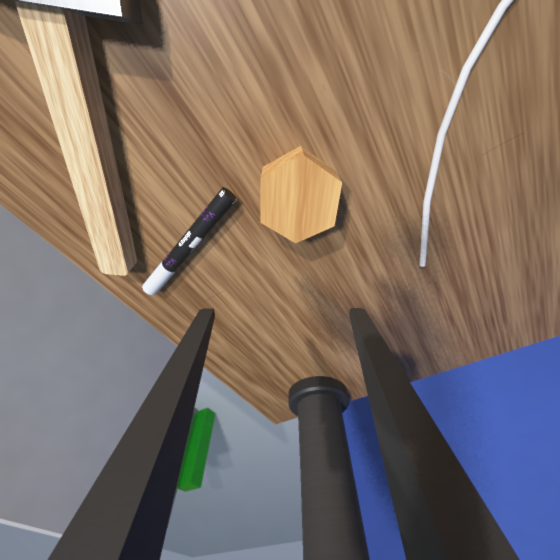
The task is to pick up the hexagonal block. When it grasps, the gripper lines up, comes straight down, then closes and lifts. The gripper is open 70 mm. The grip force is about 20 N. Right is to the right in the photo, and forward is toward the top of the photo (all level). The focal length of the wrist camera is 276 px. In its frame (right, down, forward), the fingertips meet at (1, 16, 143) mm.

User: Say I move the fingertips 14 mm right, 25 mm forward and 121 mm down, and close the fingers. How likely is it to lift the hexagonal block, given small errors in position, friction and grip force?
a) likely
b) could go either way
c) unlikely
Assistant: a

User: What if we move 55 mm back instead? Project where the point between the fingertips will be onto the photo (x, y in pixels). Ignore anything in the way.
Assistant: (281, 376)

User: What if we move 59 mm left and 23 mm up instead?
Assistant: (150, 346)

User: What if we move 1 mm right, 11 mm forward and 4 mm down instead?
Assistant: (284, 290)

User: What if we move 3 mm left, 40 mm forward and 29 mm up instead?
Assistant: (273, 283)
